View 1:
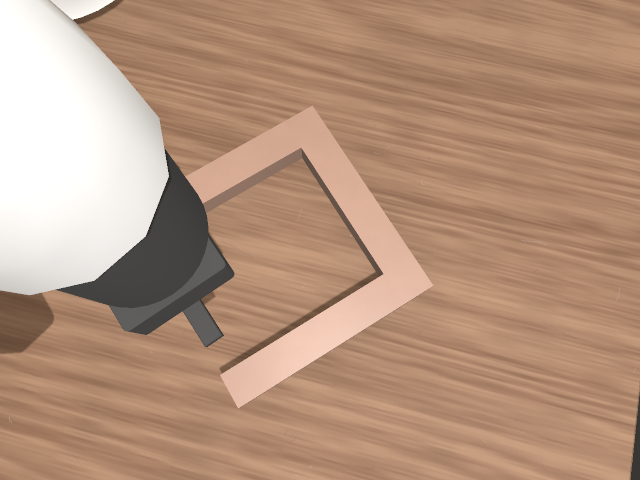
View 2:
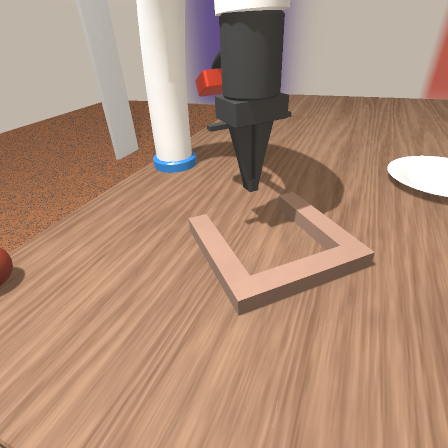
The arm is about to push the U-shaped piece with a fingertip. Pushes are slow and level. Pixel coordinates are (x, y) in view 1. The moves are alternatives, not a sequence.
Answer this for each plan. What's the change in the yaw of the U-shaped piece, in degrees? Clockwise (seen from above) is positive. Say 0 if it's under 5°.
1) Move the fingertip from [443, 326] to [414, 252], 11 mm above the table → -11
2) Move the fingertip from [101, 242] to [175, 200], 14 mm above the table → 11
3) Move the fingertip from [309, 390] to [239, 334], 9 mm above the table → 20
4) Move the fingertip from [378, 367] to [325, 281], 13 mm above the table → 0
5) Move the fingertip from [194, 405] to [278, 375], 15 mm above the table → -13
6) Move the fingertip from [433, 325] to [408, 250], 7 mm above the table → -13
